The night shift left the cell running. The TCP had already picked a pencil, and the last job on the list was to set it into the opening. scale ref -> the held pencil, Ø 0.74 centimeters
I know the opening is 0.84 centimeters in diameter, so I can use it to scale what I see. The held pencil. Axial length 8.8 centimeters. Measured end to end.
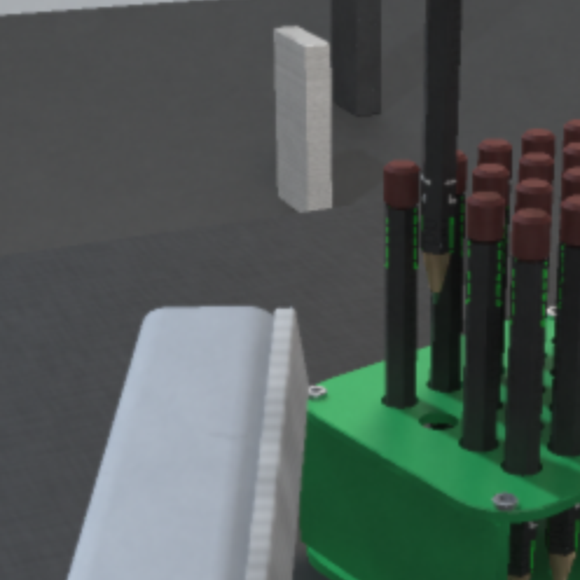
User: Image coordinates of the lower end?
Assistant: [435, 303]
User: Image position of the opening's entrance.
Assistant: [438, 421]
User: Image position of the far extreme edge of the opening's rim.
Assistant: [438, 412]
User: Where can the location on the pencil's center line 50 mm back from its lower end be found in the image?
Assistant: [442, 65]
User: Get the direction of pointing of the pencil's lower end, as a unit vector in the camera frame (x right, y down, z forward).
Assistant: [-0.04, 0.91, 0.40]
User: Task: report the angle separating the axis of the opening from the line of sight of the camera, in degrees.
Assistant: 63°
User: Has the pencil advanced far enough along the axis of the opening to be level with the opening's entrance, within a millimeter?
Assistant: No
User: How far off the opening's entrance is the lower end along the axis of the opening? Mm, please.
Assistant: 25 mm
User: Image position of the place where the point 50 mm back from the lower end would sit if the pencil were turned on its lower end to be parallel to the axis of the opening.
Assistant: [439, 64]
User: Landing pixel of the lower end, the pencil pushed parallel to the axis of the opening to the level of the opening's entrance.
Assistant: [433, 410]
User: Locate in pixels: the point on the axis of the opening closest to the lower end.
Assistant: [440, 312]
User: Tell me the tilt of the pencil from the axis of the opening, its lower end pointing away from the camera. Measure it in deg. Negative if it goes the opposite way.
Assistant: 1
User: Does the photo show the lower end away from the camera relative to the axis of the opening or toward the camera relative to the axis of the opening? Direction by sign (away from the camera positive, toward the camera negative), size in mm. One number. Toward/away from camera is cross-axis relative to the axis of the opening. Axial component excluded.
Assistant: 5
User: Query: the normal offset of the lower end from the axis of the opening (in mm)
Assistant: 5 mm
